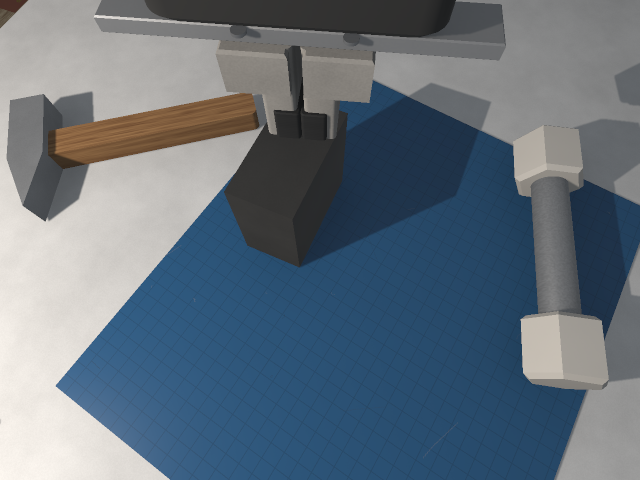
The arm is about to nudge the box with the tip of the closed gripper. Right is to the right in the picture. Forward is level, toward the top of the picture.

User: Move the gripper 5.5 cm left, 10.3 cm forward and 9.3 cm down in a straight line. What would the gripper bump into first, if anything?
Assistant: Nothing
